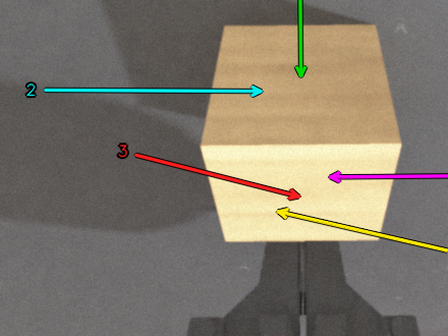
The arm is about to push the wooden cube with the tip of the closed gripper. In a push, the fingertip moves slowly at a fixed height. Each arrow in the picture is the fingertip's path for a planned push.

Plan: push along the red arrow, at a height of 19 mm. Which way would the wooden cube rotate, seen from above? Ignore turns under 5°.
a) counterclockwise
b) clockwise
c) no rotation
a

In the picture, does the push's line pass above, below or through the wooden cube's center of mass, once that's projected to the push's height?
Below it

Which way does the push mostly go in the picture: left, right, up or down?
right

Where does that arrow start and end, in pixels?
From (136, 155) to (298, 196)
